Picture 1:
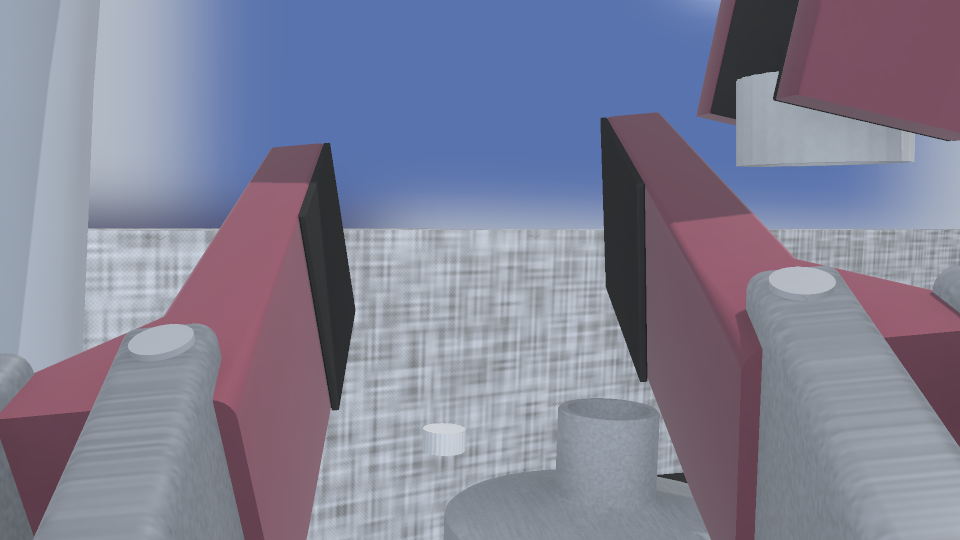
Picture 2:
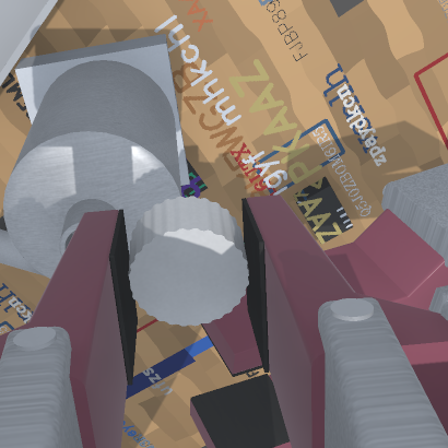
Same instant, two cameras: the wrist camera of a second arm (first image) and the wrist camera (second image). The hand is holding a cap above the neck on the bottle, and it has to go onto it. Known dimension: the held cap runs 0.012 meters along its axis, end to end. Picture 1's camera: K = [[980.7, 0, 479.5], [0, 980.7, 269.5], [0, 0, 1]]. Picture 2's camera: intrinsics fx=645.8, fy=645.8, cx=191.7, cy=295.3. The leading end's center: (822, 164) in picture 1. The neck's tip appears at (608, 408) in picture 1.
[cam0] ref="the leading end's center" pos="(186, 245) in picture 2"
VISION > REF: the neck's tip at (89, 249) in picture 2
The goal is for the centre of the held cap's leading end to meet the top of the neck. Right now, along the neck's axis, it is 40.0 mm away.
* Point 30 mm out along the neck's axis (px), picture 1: (616, 224)
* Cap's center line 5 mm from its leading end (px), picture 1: (823, 126)
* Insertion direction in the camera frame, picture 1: [-0.03, 1.00, 0.09]
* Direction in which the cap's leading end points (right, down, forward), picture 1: [0.02, 1.00, 0.08]
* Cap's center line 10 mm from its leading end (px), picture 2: (188, 274)
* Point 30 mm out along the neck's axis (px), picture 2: (80, 314)
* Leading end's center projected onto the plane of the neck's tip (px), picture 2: (179, 165)
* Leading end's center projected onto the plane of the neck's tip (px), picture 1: (805, 453)
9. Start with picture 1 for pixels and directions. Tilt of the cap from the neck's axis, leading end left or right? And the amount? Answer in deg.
Right, 3 deg
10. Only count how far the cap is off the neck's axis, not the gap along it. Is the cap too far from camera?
No
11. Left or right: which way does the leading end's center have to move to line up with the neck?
Left
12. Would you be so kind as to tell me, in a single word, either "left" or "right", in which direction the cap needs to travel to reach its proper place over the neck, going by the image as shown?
left
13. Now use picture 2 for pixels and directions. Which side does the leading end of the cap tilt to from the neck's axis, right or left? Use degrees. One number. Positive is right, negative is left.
0
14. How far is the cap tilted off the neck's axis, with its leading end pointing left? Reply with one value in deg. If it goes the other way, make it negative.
0
